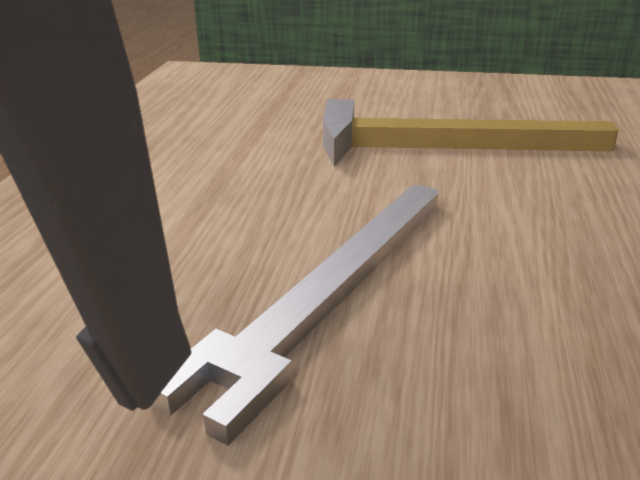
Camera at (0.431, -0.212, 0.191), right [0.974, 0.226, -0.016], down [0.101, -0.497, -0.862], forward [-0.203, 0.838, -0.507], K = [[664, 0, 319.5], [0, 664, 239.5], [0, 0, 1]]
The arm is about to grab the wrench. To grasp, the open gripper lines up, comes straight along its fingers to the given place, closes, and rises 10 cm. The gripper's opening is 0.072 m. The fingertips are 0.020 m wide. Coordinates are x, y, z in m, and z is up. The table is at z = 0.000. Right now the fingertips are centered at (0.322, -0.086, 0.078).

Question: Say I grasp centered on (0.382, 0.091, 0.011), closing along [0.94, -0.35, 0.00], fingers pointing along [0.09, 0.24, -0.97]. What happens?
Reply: It's held firmly, and lifts cleanly.
